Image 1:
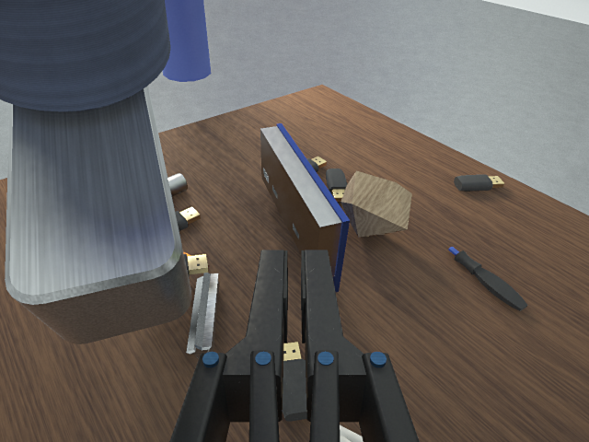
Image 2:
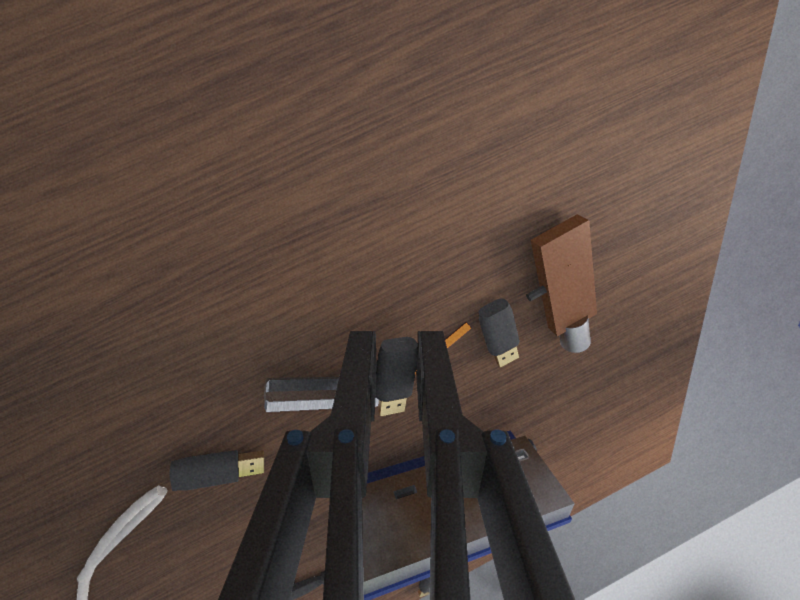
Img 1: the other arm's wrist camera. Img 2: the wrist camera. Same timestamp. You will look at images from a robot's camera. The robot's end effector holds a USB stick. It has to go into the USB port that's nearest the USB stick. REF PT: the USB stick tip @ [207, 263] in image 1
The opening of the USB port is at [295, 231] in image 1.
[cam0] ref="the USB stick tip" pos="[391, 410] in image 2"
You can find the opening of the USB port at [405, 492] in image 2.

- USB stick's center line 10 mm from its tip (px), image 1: [191, 265]
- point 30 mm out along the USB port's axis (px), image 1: [252, 240]
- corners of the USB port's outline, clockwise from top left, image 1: [292, 222], [299, 234], [298, 239], [292, 228]
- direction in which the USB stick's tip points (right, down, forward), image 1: [0.96, -0.11, 0.25]
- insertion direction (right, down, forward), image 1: [0.94, -0.20, 0.28]
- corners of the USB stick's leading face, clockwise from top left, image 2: [377, 409], [401, 404], [404, 411], [380, 416]
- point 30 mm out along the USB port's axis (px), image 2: [406, 458]
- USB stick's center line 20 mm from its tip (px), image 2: [395, 380]
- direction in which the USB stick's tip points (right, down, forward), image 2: [-0.09, 0.82, 0.57]
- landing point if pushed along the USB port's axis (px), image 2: [392, 486]
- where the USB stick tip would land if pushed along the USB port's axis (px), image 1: [298, 242]

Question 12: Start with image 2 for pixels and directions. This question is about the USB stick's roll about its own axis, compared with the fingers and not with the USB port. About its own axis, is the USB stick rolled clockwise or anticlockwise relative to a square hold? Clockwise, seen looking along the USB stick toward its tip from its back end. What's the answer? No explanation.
anticlockwise

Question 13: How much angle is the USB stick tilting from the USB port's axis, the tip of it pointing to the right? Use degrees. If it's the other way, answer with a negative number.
-5

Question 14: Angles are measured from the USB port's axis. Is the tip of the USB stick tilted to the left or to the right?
The tip is tilted to the left.

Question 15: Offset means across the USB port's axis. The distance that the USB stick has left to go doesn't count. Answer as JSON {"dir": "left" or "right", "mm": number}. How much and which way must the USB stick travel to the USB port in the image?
{"dir": "right", "mm": 7}

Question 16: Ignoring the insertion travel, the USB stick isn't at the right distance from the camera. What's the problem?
It's too far from the camera.

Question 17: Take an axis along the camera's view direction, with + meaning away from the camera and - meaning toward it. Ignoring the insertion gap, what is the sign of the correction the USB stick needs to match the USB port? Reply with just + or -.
-

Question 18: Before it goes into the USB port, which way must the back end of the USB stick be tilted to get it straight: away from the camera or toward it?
The back end must be tilted 2° away from the camera.

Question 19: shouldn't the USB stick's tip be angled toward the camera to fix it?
yes
